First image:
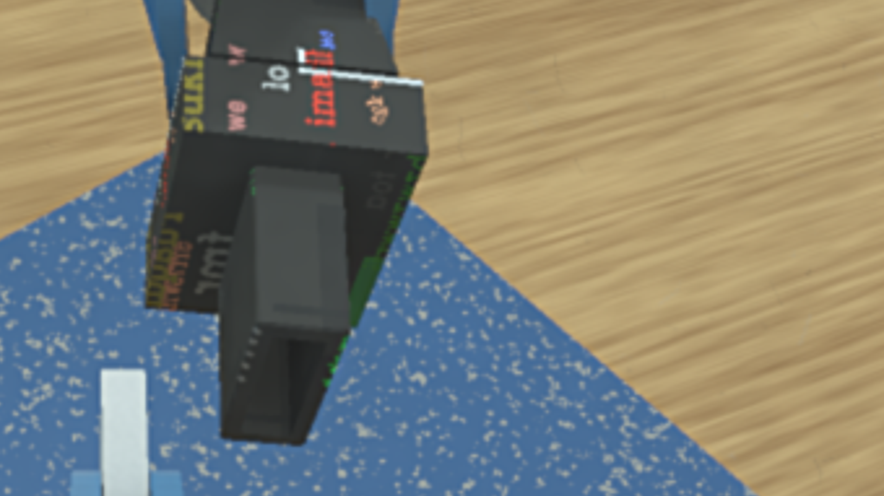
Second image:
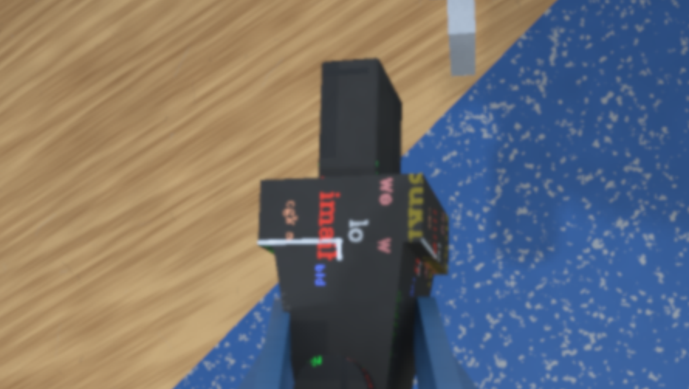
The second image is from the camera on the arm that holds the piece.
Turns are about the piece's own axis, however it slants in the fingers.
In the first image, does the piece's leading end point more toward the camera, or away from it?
Toward
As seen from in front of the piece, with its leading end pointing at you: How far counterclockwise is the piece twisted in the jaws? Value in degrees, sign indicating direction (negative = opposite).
-13
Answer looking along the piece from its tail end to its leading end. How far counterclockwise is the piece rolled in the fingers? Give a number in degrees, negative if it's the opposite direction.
13
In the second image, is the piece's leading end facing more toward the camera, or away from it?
Away
